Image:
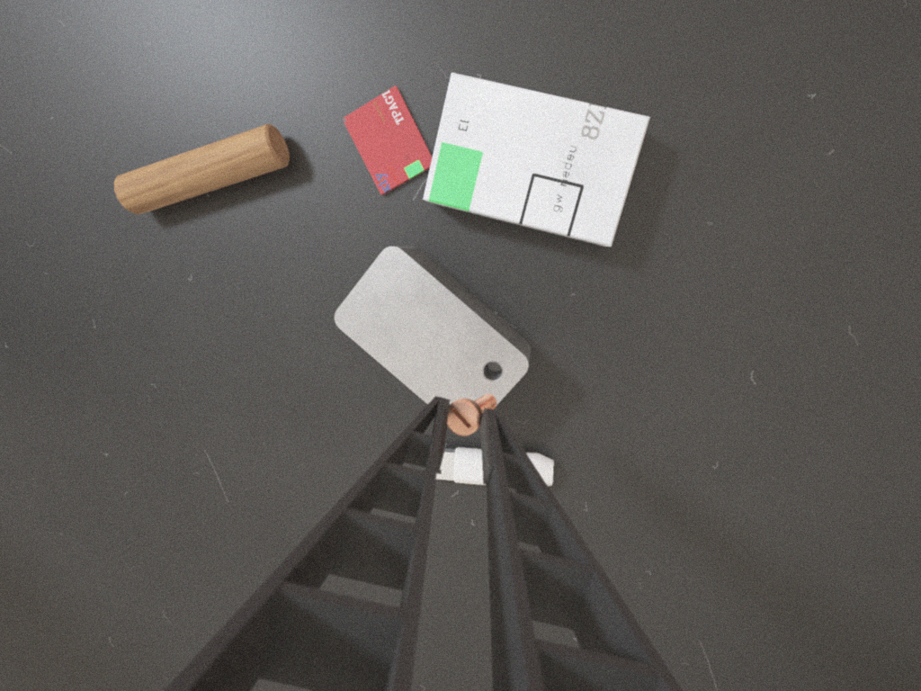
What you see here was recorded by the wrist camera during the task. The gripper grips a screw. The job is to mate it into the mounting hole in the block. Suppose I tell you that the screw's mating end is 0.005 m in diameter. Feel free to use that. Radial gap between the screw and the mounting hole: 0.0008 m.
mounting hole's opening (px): (492, 371)
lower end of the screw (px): (489, 401)
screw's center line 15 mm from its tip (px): (472, 411)
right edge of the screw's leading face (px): (497, 402)
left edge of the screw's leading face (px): (481, 401)
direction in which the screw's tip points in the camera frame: [0.35, -0.08, 0.93]
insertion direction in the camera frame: [0.15, -0.18, 0.97]
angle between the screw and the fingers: 21°
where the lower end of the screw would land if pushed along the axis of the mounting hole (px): (496, 380)

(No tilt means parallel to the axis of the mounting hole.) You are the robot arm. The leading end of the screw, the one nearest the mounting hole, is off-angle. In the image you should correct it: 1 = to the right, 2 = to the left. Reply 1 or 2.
2

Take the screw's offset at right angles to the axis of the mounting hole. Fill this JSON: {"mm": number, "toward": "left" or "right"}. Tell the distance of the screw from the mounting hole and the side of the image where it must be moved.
{"mm": 1.6, "toward": "left"}

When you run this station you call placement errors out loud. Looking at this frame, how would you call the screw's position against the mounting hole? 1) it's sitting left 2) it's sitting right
2

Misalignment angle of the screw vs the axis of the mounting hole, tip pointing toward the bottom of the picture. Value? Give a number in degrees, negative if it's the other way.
5

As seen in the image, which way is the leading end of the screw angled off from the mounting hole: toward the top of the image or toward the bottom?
bottom

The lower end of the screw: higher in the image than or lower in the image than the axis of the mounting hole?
lower

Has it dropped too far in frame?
Yes
